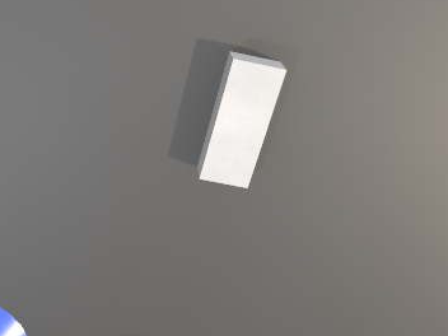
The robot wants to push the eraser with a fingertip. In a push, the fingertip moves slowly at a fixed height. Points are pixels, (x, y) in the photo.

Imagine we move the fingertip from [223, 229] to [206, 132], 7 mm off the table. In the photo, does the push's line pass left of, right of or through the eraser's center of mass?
Left of it

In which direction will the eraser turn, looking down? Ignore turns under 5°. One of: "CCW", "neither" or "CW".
CW
